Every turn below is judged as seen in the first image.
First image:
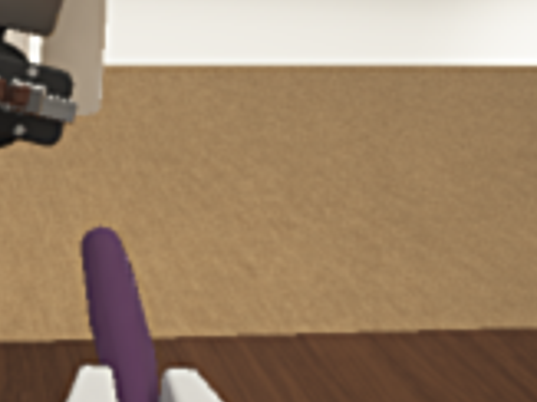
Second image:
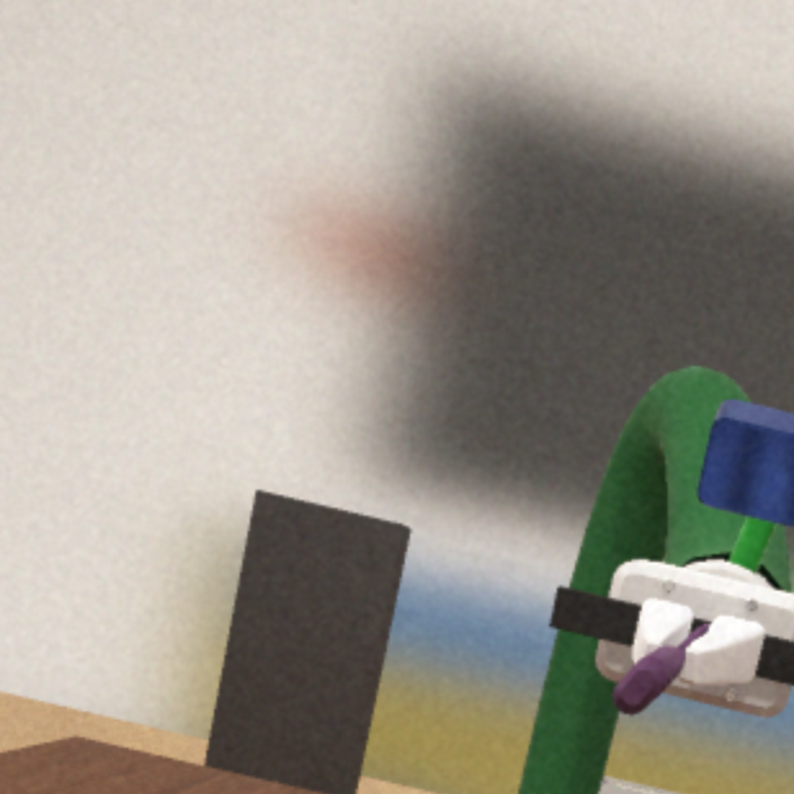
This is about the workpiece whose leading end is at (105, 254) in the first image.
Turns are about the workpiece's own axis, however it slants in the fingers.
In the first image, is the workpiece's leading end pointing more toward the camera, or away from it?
Away
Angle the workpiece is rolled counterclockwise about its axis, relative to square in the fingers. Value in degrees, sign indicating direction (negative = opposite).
27
